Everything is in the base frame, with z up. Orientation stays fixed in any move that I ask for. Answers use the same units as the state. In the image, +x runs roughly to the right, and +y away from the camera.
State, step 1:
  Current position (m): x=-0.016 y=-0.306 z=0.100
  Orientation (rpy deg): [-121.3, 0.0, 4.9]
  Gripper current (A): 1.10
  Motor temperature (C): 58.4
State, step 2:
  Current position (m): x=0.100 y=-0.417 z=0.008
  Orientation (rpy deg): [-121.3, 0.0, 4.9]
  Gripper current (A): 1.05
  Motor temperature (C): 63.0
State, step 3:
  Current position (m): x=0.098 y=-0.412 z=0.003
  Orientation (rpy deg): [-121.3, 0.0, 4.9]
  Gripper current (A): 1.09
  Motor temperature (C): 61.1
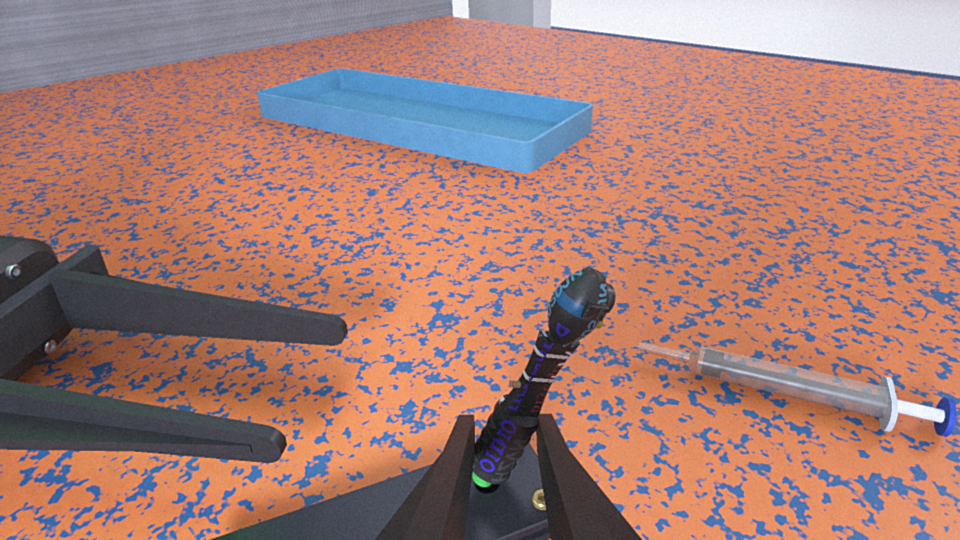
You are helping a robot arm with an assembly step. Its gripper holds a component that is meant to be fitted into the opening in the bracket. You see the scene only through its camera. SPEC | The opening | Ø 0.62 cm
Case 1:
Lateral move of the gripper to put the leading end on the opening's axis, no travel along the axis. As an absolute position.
x=0.099 y=-0.412 z=0.003
